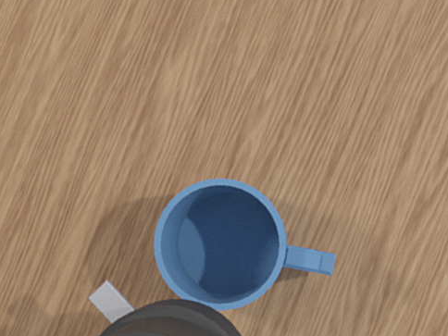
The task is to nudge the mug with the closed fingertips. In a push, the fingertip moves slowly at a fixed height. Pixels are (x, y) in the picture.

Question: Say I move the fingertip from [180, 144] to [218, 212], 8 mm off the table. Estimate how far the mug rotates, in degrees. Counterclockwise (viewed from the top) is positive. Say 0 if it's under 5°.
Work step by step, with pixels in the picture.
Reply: In the picture, it goes mostly down.
The center of mass is at [236, 245].
The push's line passes through the center of mass.
Pushing down, through the center of mass, slides it with almost no turn.
Answer: 0
